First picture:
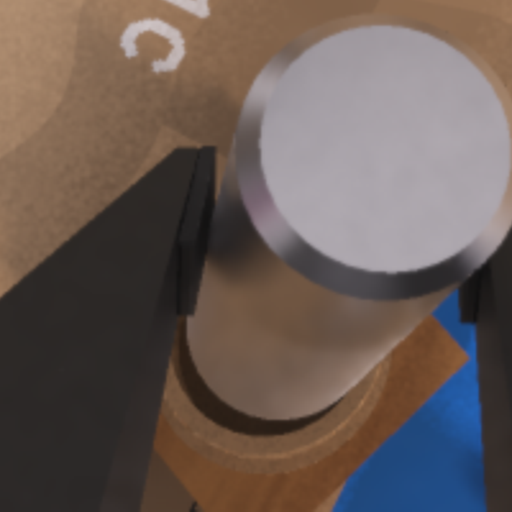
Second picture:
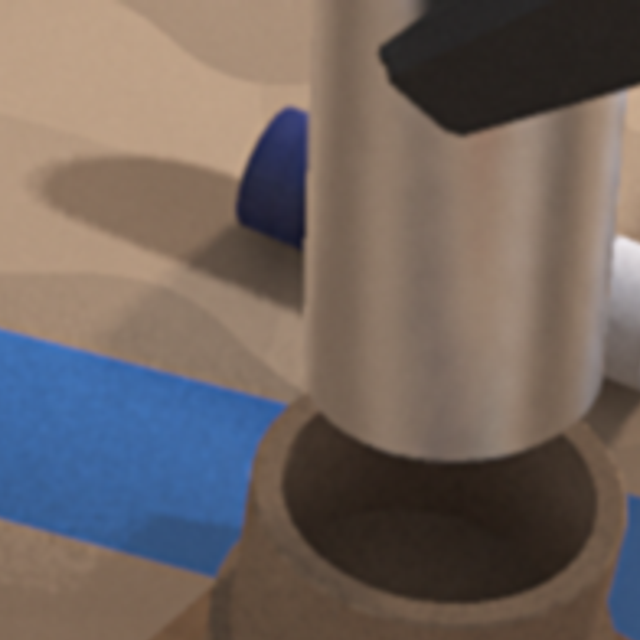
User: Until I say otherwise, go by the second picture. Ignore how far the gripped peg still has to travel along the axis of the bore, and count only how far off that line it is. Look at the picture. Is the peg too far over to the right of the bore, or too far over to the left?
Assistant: left
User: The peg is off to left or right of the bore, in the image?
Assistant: Left
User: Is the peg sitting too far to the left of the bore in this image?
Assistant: Yes
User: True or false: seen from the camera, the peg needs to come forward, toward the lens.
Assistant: True
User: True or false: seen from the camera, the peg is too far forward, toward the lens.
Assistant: False
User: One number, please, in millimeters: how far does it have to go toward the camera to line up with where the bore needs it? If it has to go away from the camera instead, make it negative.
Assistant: +1.7 mm
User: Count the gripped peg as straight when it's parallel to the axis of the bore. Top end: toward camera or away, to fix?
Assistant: toward
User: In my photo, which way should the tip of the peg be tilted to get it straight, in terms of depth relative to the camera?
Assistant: Away from the camera
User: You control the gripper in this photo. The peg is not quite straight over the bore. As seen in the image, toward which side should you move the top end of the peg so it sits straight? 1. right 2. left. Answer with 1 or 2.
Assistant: 1
